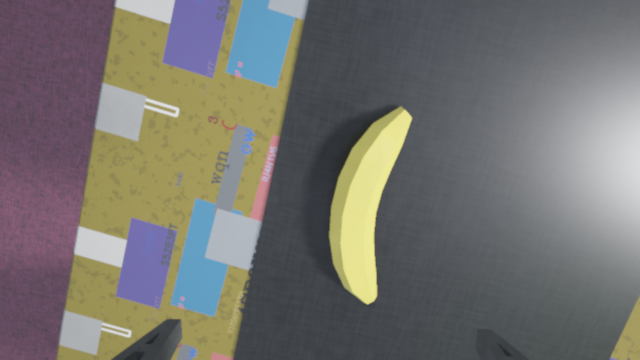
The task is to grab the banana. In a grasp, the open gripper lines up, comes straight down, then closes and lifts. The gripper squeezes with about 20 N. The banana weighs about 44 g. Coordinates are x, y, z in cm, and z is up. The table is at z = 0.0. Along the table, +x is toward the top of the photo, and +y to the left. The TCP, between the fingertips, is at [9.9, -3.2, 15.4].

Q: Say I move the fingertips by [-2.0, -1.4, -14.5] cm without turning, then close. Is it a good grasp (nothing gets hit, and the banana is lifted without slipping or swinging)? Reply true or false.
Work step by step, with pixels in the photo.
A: Open fingertips: [288, 220] and [419, 223]
Their height above the table: 0.9 cm
Way in: clear.
The fingers overlap it by 1.4 cm from their tips.
Width at the pads: 2.6 cm
Once gripped, the pads press on it head-on.
Weight: about 44 g
Center of mass: [361, 210], 1.0 cm horizontally from the middle of where it's gripped
The pads can hold that.
Answer: true
